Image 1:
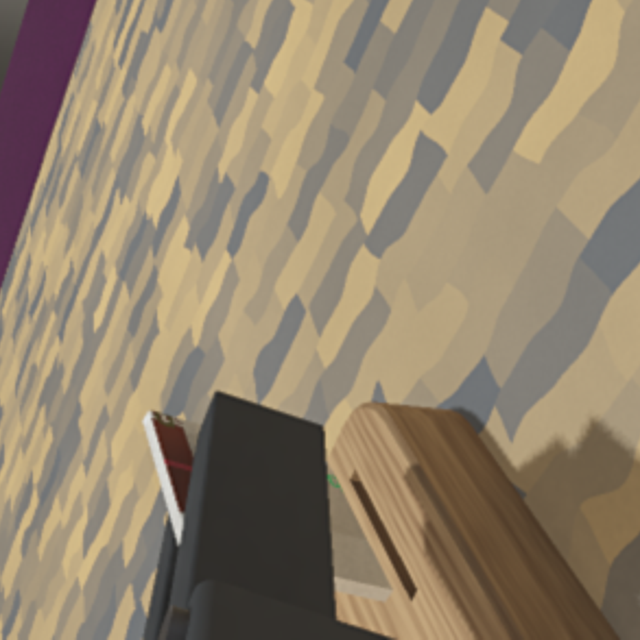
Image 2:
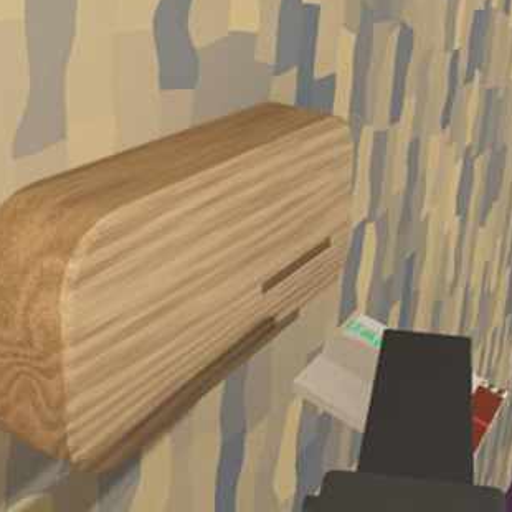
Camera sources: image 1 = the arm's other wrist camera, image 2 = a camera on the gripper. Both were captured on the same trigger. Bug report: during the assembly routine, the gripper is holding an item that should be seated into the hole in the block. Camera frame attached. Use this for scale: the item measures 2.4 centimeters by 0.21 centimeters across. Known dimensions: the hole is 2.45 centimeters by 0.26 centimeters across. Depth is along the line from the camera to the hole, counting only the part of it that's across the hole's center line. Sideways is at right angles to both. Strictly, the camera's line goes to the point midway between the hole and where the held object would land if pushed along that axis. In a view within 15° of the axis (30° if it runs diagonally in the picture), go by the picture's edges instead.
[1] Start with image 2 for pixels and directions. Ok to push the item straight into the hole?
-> Not yet. Swing the item's back end 9° toward the top of the picture and 7° toward the viewer, pivoting on its leading end. Shift the item 13.0 mm toward the top of the picture and 1.9 mm away from the viewer. Then guide it straight in.

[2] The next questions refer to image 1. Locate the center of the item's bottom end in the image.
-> [355, 527]

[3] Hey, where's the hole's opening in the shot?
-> [381, 531]

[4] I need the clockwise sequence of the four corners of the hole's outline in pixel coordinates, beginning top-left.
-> [355, 468], [417, 589], [411, 602], [349, 480]

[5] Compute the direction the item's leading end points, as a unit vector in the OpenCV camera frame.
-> [0.82, 0.38, 0.42]

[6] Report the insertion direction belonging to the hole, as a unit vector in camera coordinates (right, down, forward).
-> [0.91, 0.20, 0.37]

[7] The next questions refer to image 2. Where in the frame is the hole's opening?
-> [298, 263]

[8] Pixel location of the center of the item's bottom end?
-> [328, 348]

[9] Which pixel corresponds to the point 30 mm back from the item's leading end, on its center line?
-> [473, 431]

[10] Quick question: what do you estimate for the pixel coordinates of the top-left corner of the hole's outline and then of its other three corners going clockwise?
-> [261, 284], [330, 235], [330, 246], [261, 296]

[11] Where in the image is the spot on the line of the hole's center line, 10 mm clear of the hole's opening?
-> [342, 277]

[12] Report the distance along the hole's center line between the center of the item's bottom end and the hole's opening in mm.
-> 12.8 mm

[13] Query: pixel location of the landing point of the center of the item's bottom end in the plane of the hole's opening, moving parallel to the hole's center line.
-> [270, 327]

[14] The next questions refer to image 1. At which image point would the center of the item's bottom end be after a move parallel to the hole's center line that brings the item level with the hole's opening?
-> [430, 530]
